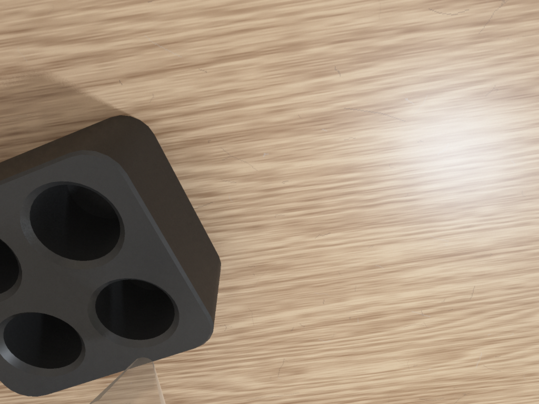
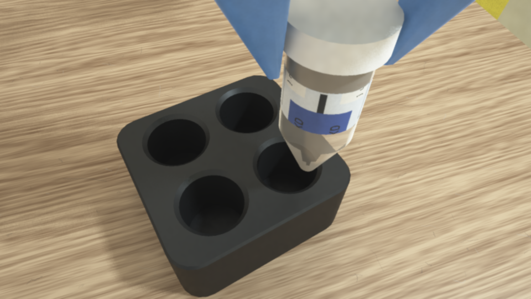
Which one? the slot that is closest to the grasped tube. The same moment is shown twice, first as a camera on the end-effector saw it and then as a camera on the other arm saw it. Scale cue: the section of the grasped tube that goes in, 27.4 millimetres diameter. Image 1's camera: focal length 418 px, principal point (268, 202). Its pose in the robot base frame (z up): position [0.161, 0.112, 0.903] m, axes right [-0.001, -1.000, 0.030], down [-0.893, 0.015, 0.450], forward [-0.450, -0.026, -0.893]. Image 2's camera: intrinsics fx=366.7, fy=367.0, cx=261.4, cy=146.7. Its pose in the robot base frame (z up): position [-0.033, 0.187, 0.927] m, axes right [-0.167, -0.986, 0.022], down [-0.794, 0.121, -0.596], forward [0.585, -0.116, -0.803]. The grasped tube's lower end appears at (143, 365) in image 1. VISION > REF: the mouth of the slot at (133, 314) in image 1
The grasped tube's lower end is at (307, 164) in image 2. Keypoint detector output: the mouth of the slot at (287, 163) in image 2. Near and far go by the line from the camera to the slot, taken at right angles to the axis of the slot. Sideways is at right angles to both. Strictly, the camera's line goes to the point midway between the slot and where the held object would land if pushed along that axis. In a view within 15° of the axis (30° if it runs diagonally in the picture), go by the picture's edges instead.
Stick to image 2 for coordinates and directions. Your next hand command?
Swing the grasped tube's tail end 2.4 degrees nearer to the camera, pivoting on its tip. Shift the grasped tube 9 mm to the left and 8 mm further from the camera. Then push it straight in.

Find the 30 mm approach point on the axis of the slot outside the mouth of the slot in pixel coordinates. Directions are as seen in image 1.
(107, 385)

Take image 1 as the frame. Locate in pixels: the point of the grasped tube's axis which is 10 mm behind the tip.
(136, 389)

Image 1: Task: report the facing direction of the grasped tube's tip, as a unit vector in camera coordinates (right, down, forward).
[-0.05, -0.41, 0.91]

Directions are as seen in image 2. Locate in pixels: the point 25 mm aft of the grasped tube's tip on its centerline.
(316, 124)

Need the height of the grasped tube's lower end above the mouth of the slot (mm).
13

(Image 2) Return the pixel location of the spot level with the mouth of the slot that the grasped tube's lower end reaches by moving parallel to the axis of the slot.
(303, 181)

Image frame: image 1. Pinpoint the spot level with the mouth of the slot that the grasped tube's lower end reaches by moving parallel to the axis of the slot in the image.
(152, 336)
